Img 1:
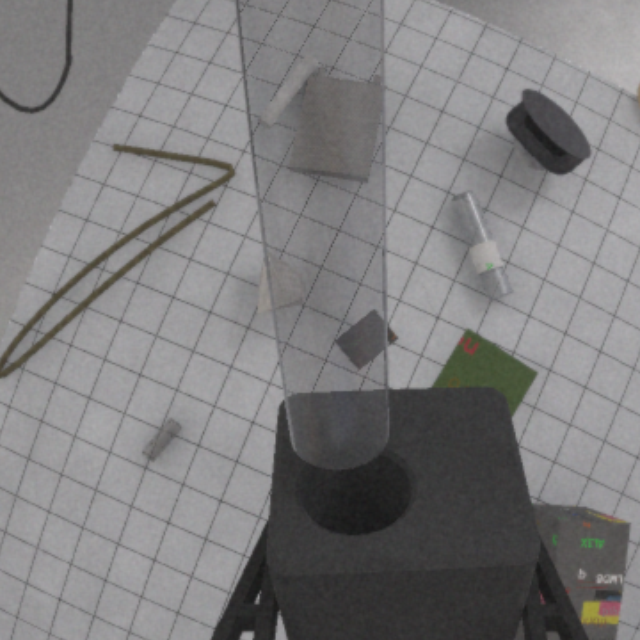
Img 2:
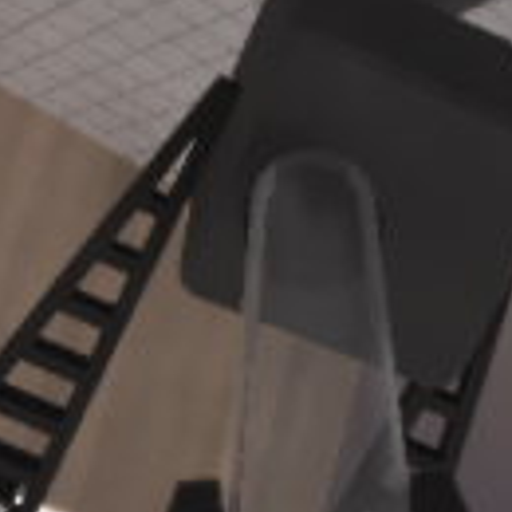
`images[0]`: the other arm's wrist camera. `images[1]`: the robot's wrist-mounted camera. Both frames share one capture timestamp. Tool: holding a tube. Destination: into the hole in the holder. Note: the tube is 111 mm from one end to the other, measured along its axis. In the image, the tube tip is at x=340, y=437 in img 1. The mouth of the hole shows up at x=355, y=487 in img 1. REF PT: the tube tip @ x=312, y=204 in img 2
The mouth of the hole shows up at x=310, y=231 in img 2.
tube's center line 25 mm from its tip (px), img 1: x=330, y=319
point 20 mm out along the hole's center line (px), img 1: x=350, y=401
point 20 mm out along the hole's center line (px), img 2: x=312, y=287
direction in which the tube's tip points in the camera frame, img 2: [0.01, -0.49, 0.87]
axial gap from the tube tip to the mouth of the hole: 6.3 mm
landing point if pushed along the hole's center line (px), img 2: x=312, y=189
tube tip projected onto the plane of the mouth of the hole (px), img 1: x=342, y=462
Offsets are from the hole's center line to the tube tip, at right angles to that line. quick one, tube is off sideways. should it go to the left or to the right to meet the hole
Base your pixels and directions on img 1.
to the right
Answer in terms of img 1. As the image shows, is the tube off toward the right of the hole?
No
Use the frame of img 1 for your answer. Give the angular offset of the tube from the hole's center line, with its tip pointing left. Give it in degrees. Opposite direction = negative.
-0.2
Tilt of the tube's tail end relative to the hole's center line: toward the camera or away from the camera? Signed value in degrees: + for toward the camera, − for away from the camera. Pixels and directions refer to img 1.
0.3
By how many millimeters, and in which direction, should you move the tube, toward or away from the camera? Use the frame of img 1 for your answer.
6.1 mm toward the camera
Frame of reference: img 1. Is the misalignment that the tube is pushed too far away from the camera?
Yes
